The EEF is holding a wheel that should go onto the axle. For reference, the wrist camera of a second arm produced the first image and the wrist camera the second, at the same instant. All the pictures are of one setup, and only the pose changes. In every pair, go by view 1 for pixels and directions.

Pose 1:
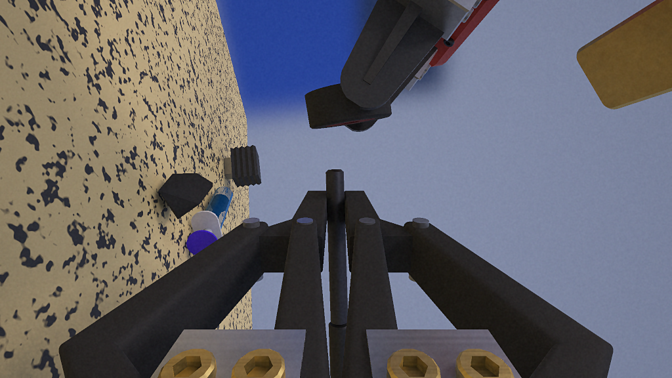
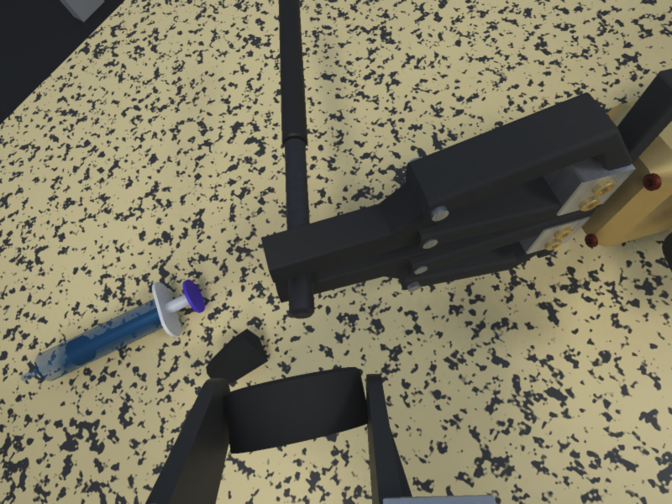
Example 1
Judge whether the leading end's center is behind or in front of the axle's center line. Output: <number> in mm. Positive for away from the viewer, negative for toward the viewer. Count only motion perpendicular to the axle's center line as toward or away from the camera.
2.3

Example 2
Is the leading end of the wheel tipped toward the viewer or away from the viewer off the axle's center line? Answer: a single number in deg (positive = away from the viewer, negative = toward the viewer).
7
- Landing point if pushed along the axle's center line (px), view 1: (351, 169)
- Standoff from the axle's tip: 18.9 mm

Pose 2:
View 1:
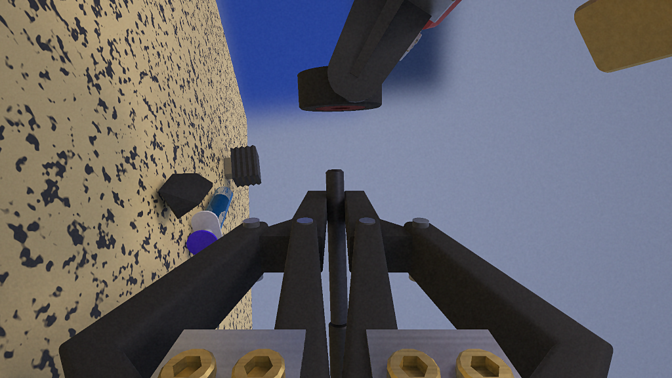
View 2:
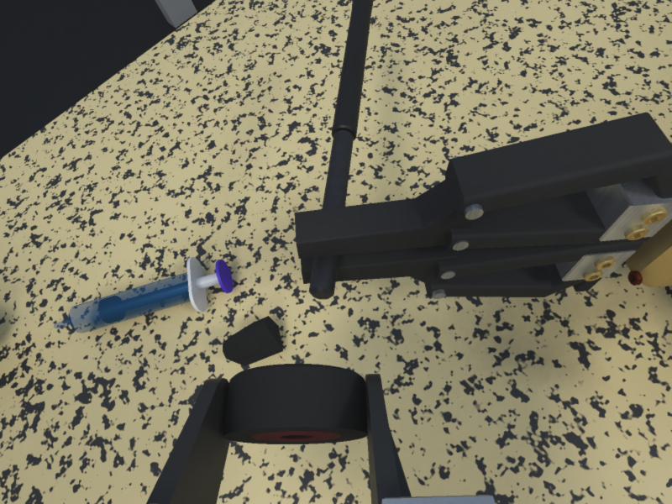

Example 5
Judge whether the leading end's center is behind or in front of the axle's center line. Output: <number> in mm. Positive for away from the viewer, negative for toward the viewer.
2.3

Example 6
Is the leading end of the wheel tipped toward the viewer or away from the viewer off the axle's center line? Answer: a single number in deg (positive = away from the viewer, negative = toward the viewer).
7
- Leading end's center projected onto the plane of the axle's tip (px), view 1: (342, 169)
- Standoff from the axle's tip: 24.9 mm

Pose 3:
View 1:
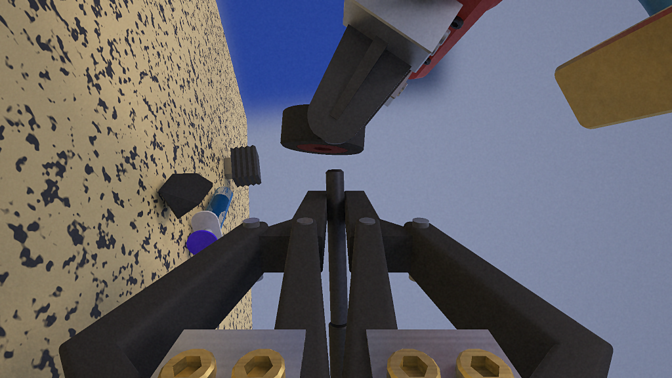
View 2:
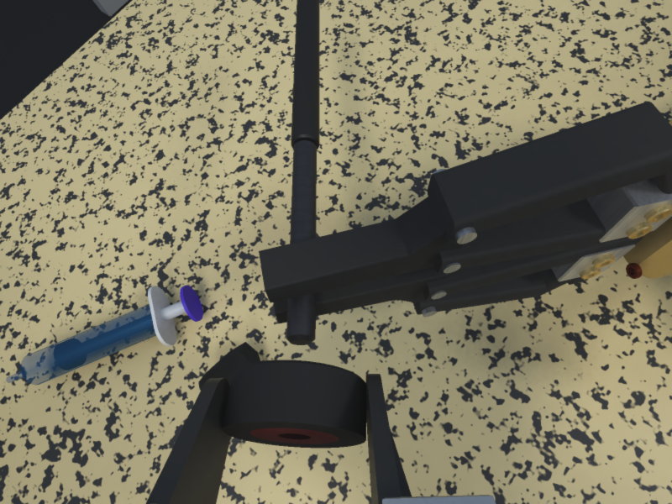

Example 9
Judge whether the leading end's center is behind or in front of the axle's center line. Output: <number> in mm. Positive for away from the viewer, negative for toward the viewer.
0.5

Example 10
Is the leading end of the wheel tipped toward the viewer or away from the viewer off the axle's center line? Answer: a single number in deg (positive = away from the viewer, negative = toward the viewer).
-4
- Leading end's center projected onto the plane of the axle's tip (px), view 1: (322, 169)
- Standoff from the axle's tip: 8.4 mm

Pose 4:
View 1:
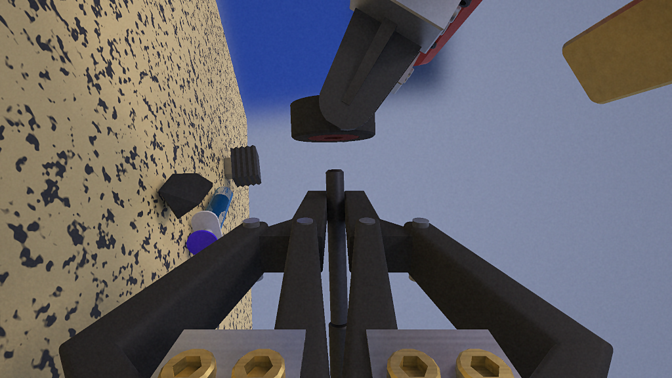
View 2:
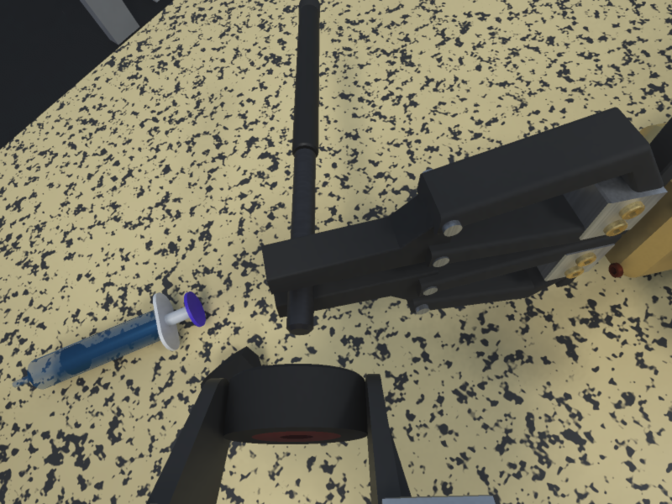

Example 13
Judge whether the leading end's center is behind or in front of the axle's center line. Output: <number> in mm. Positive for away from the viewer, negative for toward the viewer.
0.0

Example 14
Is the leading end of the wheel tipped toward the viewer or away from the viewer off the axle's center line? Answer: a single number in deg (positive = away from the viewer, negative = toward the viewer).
0
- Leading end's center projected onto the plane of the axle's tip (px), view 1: (334, 169)
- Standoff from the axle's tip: 12.6 mm

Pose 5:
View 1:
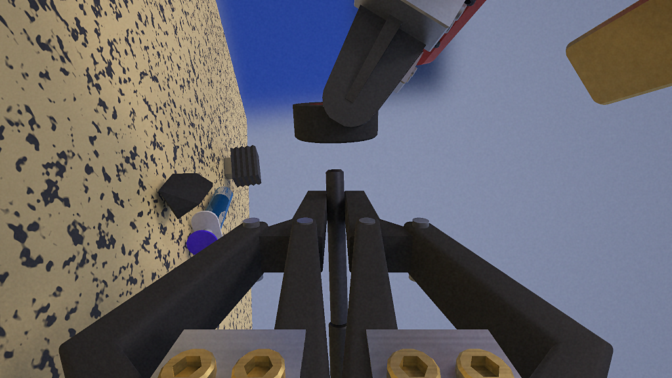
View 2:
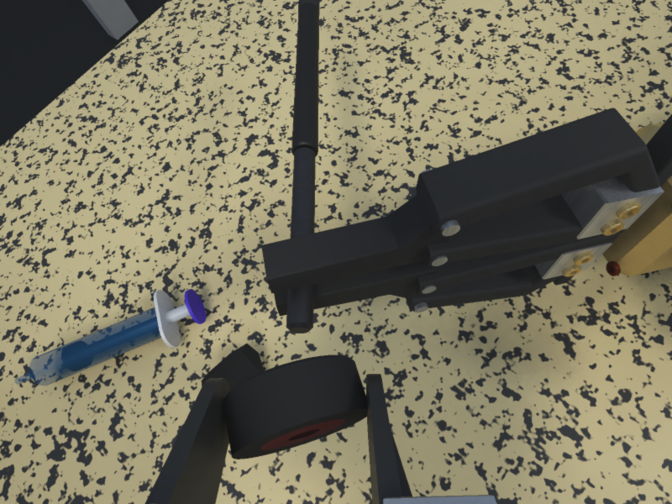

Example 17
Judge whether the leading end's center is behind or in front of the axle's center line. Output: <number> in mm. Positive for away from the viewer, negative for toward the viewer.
1.7

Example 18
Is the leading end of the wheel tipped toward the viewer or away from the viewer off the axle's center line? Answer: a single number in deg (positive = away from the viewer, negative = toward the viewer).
16
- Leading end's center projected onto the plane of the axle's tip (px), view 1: (337, 169)
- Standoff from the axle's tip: 13.5 mm

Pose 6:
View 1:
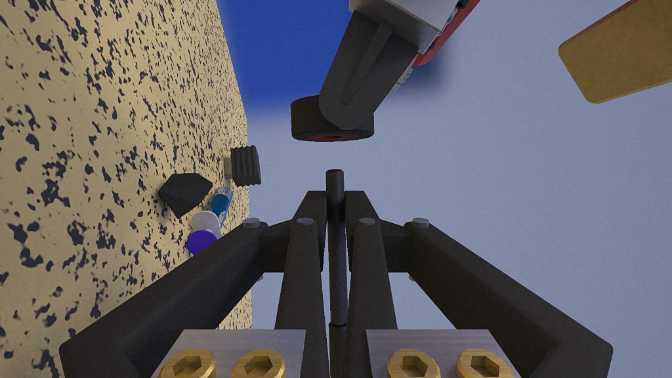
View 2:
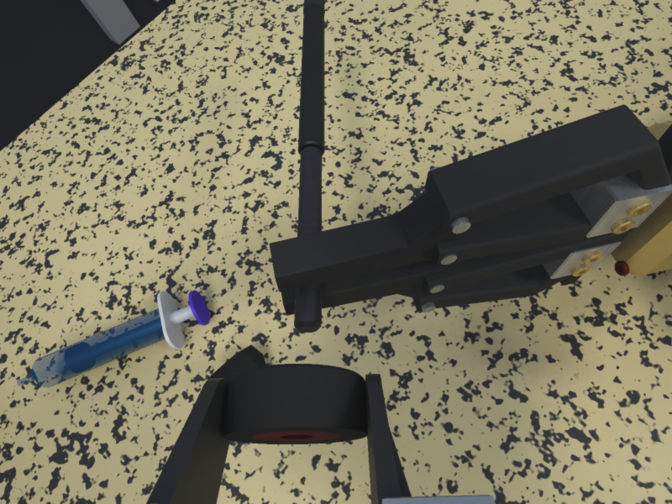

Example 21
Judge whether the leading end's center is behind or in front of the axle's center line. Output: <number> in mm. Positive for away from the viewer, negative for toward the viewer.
2.1

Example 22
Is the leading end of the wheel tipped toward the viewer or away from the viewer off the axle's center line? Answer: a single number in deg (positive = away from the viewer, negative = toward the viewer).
0
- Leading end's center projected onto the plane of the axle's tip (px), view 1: (334, 169)
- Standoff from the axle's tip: 13.2 mm
